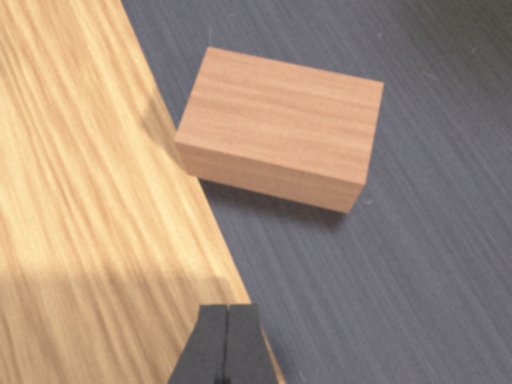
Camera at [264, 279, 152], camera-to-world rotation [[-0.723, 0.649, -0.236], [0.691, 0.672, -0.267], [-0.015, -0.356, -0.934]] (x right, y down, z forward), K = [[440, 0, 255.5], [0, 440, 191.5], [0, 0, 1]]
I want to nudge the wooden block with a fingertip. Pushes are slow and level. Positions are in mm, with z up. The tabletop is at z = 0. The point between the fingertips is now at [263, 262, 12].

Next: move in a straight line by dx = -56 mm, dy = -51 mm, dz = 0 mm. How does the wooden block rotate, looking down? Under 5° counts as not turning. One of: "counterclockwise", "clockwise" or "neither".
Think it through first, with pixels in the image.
The push goes from [229, 312] to [248, 99].
In the image, it goes mostly up.
The center of mass is at [279, 131].
The push's line passes left of the center of mass.
Pushing up, left of the center of mass, turns it clockwise.
Answer: clockwise
